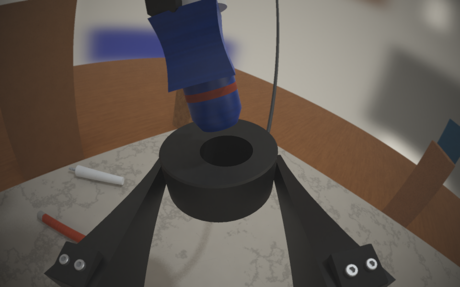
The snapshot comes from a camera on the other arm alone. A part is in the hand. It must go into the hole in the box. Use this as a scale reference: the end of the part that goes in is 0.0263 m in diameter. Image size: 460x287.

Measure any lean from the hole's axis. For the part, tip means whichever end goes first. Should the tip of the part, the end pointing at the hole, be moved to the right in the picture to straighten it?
No
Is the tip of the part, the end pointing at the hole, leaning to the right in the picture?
Yes
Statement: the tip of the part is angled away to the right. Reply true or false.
true
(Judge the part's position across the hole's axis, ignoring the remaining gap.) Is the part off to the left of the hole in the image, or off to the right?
It's off to the left.
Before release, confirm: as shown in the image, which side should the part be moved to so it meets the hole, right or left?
Right
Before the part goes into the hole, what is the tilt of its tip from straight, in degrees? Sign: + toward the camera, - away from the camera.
+9°
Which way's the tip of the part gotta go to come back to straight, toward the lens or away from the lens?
Away
